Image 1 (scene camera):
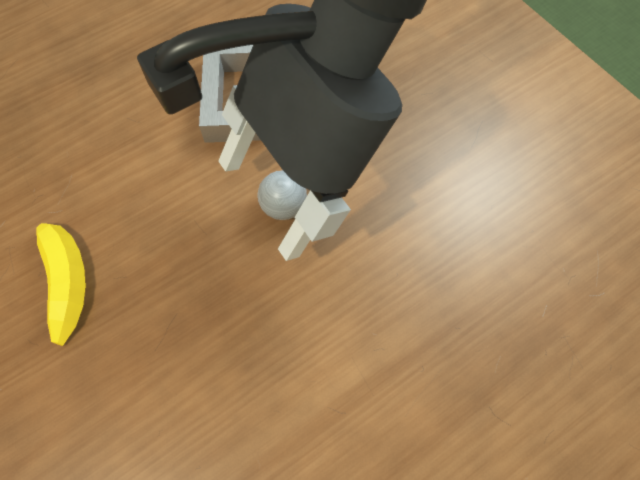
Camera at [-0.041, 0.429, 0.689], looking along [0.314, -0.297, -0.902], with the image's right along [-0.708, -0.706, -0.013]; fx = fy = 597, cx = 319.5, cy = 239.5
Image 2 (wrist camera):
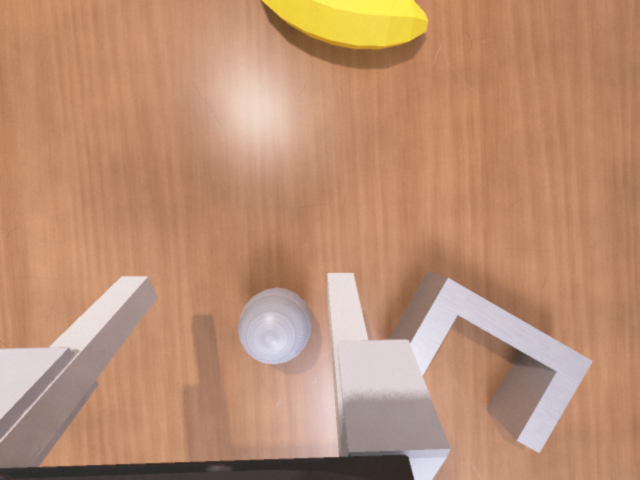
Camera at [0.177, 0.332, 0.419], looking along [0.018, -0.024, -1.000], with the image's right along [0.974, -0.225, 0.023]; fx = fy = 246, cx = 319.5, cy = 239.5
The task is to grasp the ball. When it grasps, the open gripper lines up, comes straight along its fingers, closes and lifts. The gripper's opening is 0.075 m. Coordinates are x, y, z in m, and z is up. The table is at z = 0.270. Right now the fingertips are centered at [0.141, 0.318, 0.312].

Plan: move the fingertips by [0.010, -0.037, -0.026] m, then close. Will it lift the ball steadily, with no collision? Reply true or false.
true

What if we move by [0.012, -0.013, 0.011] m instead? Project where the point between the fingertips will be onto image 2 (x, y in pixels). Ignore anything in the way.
[269, 314]
